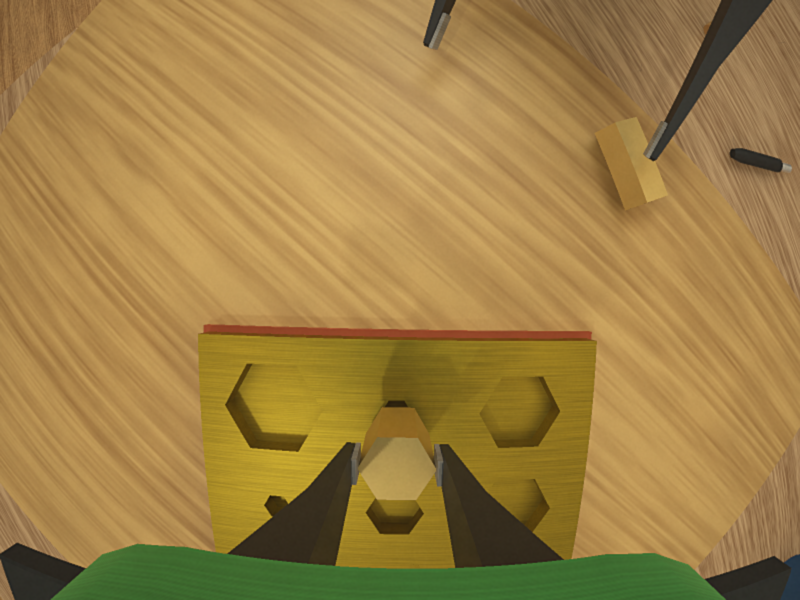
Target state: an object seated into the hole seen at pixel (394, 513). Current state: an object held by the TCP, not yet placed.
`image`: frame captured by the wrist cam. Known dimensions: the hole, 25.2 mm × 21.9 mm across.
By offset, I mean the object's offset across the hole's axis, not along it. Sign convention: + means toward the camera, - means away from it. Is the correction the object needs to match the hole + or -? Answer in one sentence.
The correction is -.

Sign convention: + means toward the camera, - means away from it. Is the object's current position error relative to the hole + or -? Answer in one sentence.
The error is +.

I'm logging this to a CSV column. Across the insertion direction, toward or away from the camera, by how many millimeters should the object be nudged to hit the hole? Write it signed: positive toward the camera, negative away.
-39.2
